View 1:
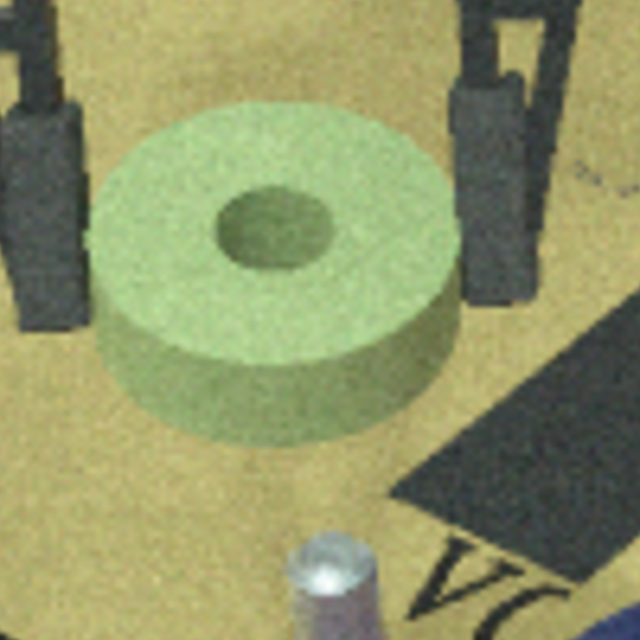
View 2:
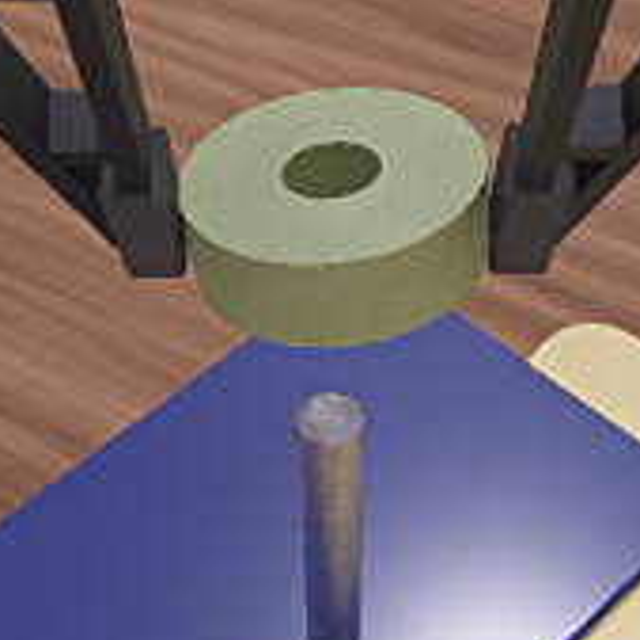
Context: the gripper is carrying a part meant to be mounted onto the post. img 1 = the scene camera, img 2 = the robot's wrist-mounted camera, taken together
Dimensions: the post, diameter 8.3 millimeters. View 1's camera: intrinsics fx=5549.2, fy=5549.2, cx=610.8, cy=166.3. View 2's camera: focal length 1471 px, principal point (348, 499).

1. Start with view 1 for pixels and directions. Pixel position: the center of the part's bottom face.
(277, 315)
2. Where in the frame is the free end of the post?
(328, 549)
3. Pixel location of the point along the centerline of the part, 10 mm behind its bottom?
(274, 234)
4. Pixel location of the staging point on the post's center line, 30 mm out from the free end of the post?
(291, 284)
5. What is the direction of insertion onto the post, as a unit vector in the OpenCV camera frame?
[0.08, 0.81, 0.58]
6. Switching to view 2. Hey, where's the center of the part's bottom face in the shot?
(341, 253)
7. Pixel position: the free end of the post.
(329, 410)
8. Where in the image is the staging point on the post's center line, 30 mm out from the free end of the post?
(326, 230)
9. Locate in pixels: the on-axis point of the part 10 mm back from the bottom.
(331, 174)
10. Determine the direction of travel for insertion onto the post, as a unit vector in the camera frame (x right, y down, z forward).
[0.00, 0.59, 0.81]
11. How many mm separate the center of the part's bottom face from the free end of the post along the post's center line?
27 mm
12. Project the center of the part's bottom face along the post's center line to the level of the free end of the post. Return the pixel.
(343, 410)
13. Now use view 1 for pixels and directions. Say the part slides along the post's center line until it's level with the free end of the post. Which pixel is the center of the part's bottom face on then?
(310, 549)
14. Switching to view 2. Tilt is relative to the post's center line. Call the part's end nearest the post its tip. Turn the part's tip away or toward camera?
away
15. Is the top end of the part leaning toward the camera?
No
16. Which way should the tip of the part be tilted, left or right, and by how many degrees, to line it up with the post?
Left, 5 degrees
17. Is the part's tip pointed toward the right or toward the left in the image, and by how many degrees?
Toward the right, 5°
